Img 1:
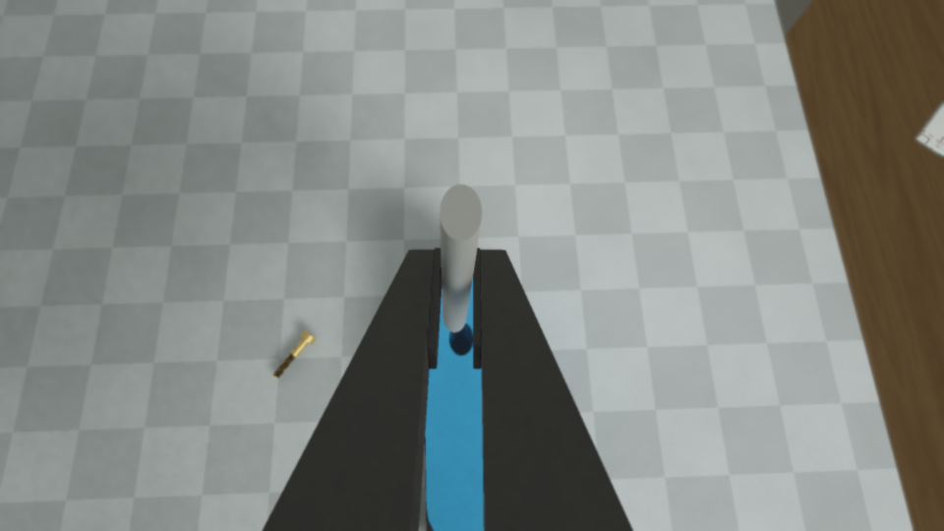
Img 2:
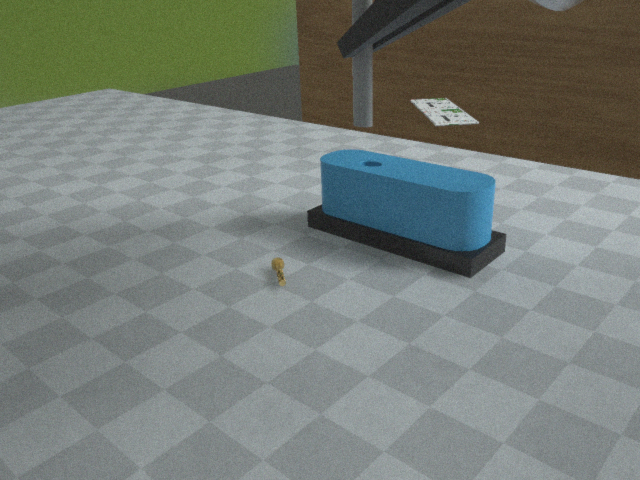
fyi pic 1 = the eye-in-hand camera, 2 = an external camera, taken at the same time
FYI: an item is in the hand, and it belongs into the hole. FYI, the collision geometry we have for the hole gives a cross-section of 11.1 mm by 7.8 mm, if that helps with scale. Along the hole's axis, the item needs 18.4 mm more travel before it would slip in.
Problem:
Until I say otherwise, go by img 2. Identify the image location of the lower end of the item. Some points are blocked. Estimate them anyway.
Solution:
(362, 125)
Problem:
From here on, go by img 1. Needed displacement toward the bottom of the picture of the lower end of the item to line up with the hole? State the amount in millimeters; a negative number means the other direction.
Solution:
+3.3
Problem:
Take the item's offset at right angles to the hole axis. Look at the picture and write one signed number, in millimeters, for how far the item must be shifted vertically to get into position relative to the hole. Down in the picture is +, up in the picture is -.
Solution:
+3.3 mm
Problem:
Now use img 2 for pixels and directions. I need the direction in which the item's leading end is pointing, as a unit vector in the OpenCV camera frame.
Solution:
[0.03, 0.92, 0.38]
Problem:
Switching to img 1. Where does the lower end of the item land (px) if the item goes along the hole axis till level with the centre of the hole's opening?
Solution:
(455, 327)
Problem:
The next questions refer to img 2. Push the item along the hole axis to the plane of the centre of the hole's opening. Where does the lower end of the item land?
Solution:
(363, 163)
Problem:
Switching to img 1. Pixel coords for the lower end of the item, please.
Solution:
(454, 314)
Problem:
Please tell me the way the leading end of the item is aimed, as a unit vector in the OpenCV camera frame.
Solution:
[-0.05, 0.33, 0.94]
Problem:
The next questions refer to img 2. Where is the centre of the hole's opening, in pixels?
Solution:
(370, 163)
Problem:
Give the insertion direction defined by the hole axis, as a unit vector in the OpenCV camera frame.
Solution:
[0.04, 0.91, 0.42]
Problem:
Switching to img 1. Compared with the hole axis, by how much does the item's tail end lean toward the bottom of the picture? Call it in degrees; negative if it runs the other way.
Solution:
-1
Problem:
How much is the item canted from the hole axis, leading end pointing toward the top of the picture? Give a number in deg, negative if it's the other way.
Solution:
-1
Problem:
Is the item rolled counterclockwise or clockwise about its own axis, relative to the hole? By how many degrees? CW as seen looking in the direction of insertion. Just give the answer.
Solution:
clockwise, 2°
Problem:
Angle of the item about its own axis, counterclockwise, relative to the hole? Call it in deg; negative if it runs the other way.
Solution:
-2
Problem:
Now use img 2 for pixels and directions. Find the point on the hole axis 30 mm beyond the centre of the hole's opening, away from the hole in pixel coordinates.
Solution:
(370, 100)
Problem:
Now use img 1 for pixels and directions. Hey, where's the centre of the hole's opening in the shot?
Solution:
(460, 337)
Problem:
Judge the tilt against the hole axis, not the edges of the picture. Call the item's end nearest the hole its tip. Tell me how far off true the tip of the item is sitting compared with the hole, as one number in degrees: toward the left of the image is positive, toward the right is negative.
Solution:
2°
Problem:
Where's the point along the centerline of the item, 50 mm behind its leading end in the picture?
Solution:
(458, 254)
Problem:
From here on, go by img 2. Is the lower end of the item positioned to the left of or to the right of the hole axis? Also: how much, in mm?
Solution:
left, 3.7 mm
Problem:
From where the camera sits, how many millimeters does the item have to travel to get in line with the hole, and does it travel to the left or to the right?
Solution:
3.7 mm, to the right
